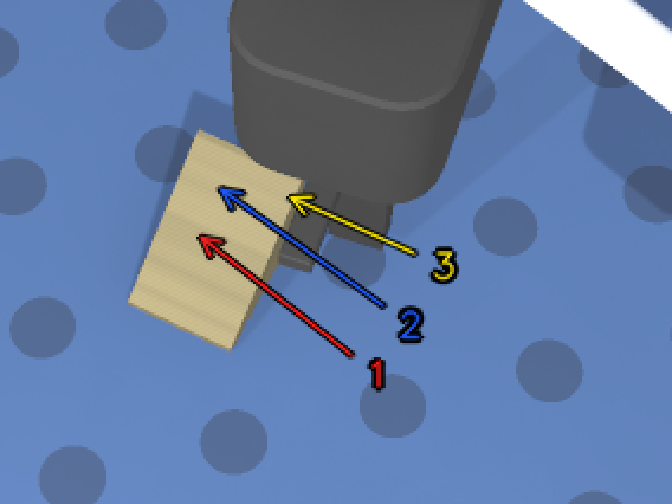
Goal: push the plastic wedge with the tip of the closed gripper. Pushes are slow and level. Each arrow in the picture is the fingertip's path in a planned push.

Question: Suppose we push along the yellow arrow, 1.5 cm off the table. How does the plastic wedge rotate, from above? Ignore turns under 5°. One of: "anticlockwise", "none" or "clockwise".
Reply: anticlockwise
